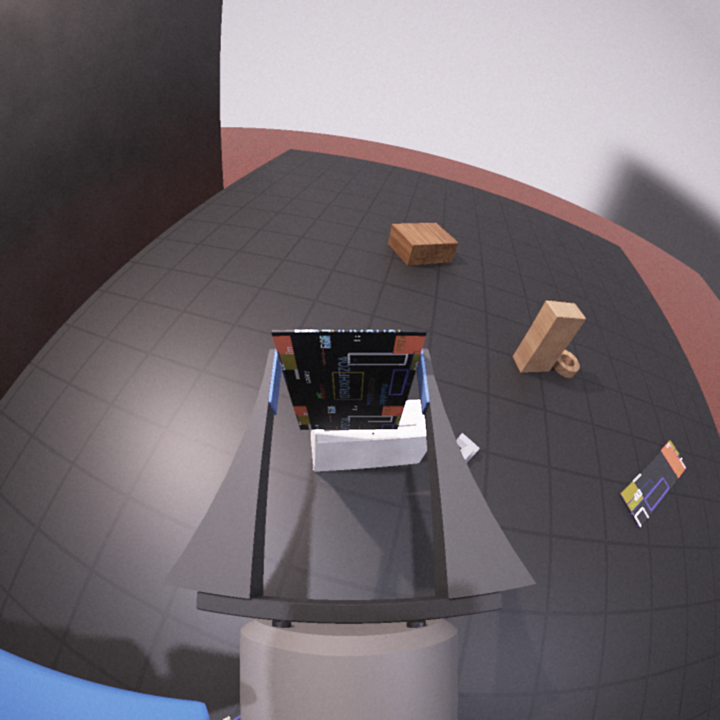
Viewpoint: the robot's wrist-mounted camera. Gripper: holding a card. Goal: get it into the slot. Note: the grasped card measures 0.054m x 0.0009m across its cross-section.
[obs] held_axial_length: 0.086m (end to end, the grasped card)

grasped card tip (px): x=349, y=429
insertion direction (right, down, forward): [-0.11, 0.64, 0.76]
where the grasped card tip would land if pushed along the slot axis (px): x=348, y=433
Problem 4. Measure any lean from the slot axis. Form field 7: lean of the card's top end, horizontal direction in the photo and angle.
Left, 4°
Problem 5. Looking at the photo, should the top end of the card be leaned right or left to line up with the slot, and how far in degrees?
Right, 4°
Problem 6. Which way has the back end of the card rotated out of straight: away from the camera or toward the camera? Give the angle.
Toward the camera, 9°
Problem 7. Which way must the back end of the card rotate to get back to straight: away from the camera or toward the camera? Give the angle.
Away from the camera, 9°
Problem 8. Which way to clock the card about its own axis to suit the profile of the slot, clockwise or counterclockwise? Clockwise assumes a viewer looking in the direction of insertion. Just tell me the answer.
counterclockwise
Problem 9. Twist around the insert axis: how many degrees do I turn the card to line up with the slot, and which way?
7°, counterclockwise
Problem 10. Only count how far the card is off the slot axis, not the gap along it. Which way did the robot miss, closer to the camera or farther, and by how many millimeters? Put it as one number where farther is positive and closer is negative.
-7.9 mm
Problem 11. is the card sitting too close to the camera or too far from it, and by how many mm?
too close to the camera, 7.9 mm
